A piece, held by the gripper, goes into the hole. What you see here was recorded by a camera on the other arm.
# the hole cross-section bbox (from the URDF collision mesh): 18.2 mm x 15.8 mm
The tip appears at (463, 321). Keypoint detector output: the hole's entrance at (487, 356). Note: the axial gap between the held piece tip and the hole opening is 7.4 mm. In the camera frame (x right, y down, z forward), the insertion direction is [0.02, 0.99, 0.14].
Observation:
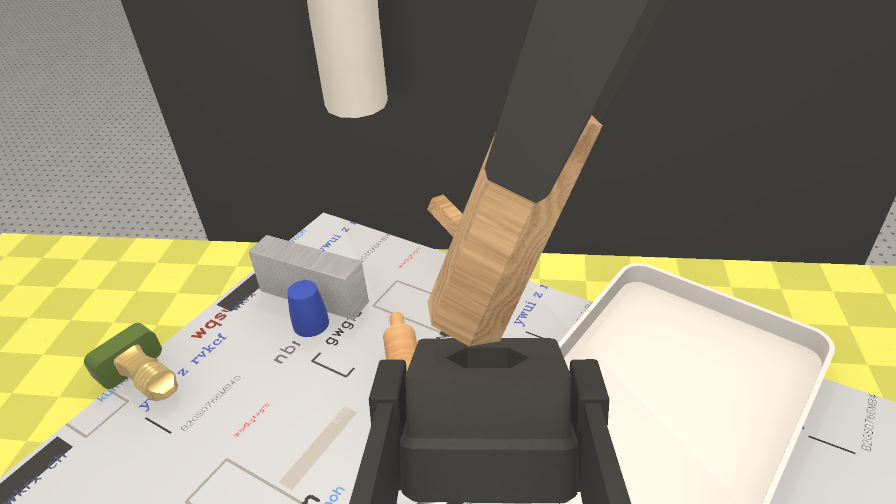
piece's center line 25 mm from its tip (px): (506, 221)
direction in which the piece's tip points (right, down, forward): [-0.34, 0.84, 0.43]
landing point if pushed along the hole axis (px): (463, 354)
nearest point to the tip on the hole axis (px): (486, 322)
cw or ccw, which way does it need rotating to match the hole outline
ccw
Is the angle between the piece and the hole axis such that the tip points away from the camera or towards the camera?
away
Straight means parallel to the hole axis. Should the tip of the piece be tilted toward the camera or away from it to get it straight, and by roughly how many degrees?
Toward the camera, 18°
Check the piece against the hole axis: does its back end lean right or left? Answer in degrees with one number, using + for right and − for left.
+22
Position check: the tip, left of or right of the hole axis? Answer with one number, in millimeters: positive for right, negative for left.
-5.1
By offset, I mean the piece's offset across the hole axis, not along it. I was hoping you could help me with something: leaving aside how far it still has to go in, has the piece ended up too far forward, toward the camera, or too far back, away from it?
back
